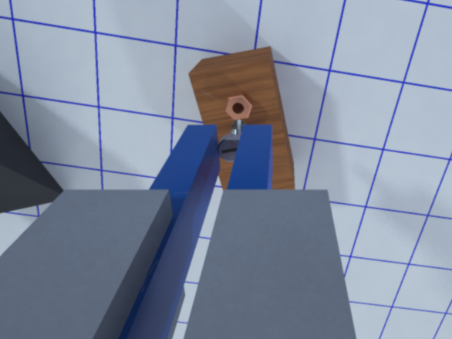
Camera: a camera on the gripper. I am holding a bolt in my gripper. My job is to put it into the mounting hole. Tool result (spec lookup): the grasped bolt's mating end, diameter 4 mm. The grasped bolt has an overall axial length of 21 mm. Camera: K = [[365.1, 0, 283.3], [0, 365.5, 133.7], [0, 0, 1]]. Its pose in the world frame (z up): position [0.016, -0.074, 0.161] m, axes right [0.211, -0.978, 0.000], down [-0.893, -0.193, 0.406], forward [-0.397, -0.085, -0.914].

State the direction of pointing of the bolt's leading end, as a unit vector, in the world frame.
[-0.04, -0.01, -1.00]
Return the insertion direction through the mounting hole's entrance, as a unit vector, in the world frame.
[0.00, 0.00, -1.00]
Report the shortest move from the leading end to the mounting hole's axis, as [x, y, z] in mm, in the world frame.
[0.4, 2.0, 0.0]
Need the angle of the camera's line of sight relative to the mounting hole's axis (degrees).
21
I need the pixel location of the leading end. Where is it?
(238, 124)
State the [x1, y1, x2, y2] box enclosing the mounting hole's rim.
[232, 102, 244, 113]
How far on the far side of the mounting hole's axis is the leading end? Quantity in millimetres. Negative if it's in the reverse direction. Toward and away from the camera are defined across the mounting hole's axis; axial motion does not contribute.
0.1
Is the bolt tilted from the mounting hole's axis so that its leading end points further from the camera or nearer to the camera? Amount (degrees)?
2° further
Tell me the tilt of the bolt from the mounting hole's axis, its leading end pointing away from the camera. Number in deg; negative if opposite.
2
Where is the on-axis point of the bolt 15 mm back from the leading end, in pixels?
(233, 141)
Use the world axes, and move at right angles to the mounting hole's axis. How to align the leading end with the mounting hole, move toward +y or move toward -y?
+y
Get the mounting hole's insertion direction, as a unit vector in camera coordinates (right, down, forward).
[0.00, -0.41, 0.91]
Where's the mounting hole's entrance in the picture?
(238, 108)
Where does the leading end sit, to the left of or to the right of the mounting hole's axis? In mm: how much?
2.1 mm right
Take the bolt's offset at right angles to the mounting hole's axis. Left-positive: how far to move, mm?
2.1 mm
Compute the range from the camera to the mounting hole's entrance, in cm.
14.0 cm
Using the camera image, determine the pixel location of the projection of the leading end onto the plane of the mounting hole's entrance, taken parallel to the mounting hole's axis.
(243, 110)
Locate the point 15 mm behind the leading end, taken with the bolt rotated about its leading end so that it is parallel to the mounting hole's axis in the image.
(233, 143)
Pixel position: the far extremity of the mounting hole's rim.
(236, 113)
